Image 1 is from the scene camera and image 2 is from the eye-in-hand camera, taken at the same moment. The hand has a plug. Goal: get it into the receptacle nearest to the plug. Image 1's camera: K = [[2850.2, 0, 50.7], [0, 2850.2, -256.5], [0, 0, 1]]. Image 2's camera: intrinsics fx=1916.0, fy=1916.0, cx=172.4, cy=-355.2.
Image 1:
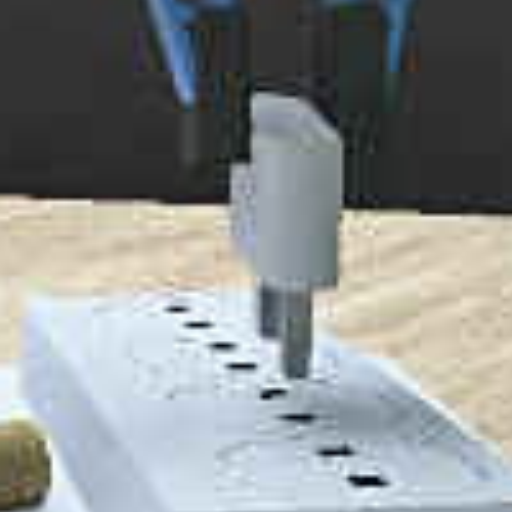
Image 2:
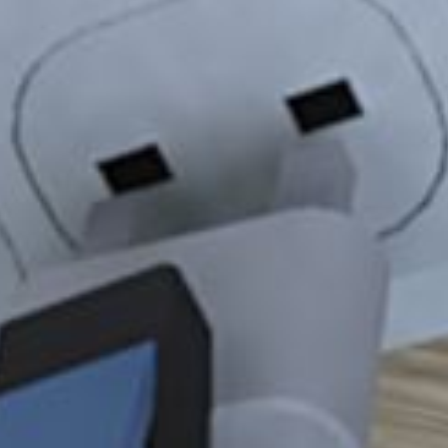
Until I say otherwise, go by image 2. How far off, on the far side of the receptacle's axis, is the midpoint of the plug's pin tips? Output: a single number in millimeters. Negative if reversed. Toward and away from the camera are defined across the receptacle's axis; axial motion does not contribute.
-0.5

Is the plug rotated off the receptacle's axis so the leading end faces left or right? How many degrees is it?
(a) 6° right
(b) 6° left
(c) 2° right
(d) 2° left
a

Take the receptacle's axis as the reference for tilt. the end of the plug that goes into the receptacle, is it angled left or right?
right

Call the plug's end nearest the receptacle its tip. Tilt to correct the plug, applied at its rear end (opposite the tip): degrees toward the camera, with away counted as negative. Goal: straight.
4°

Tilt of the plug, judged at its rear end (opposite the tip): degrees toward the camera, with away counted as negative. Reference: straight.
-4°

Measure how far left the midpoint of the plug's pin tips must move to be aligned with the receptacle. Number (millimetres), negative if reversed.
-0.2
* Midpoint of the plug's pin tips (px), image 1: (281, 354)
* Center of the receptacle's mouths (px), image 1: (285, 405)
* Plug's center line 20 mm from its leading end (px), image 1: (283, 233)
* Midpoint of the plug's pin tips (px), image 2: (222, 183)
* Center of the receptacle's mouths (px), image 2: (228, 139)
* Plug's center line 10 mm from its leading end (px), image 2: (205, 251)
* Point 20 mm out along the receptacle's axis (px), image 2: (216, 263)
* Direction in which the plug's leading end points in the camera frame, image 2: [0.19, -0.41, 0.89]
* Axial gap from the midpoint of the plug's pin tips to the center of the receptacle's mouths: 8.3 mm
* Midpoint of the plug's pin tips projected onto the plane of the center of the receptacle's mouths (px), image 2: (227, 135)
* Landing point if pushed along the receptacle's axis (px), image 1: (282, 405)

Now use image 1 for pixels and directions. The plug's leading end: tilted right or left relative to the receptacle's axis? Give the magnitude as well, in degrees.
Left, 2°

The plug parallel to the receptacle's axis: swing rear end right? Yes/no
No
